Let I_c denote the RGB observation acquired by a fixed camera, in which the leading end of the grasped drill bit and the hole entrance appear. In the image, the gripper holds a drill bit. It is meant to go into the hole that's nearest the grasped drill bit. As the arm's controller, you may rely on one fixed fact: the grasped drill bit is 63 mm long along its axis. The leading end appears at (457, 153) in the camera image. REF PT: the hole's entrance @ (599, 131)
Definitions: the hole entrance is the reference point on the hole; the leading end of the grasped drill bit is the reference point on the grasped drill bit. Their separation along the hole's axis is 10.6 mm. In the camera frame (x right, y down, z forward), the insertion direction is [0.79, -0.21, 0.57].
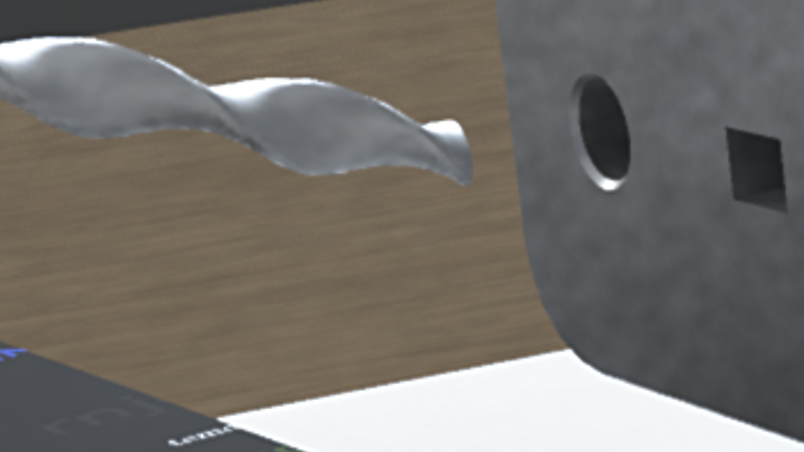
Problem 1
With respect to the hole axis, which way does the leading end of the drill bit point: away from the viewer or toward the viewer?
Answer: Away
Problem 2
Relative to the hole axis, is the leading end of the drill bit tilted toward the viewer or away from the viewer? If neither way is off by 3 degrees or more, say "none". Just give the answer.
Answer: Away
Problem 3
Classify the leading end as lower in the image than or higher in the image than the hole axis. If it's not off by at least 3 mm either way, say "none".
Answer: none
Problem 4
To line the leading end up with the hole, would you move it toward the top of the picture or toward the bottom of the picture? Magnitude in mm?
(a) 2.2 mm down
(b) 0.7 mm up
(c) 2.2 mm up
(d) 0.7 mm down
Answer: d
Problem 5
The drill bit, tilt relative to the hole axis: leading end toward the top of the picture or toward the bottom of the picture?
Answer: Down
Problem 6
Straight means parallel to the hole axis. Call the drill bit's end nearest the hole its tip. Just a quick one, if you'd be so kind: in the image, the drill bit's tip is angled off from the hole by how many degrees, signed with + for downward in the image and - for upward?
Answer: +20°
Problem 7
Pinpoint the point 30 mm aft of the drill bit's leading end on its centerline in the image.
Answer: (26, 77)
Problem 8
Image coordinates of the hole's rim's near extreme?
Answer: (624, 126)
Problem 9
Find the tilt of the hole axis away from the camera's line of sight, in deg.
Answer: 62 degrees
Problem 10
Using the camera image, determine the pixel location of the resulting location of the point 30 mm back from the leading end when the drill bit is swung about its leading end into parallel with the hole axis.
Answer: (23, 251)
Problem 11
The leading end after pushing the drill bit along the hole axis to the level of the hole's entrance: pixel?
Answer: (596, 121)
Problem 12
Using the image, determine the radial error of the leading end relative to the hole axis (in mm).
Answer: 0.7 mm
